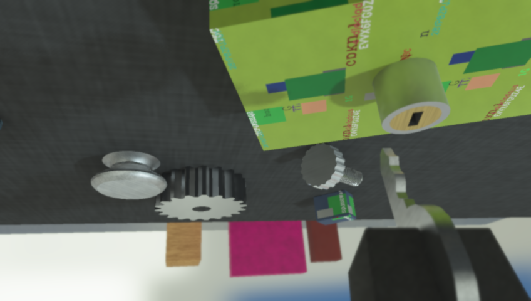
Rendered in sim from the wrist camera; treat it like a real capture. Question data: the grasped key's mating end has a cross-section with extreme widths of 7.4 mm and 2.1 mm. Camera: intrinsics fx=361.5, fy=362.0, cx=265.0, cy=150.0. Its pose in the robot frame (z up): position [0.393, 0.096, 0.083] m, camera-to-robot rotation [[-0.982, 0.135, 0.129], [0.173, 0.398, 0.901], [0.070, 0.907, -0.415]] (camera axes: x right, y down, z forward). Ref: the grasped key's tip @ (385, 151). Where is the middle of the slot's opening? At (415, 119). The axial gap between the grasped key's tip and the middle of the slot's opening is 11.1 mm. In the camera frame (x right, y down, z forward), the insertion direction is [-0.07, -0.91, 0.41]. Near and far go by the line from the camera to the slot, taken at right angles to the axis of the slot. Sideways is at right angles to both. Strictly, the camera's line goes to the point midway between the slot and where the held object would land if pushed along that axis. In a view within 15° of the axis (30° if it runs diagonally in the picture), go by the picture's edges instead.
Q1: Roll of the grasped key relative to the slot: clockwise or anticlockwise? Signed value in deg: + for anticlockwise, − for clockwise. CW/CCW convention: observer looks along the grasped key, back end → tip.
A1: -11
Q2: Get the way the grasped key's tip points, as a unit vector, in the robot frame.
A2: [-0.01, 0.34, -0.94]
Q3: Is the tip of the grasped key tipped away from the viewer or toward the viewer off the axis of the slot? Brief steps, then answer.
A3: If it were straight, the grasped key would be seen about 68° from end-on
It's seen about 49° from end-on
Its back end leans 68 - 49 = 19° toward the viewer, so its tip points away from the viewer
Answer: away
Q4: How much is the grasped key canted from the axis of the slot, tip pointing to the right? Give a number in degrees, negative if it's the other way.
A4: -4
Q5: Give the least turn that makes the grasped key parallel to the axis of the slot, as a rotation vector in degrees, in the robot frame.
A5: [-20, 0, 0]
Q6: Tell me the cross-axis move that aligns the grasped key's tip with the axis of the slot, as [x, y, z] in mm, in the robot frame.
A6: [-11.0, 7.3, 0.0]
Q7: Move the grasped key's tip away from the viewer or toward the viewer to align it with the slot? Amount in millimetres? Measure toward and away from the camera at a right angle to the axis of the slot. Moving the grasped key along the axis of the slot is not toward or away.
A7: away, 9.8 mm
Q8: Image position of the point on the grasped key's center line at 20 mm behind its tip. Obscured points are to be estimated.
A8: (408, 221)
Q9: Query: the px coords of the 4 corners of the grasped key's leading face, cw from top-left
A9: (382, 147), (391, 147), (388, 154), (380, 154)
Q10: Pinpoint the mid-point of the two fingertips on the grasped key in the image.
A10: (412, 253)
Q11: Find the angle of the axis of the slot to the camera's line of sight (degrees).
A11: 65°
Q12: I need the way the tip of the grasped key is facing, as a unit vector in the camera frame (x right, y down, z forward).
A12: [0.00, -0.72, 0.69]
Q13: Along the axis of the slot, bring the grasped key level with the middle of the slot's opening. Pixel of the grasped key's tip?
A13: (376, 111)
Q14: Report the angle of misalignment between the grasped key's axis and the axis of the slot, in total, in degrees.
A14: 20°
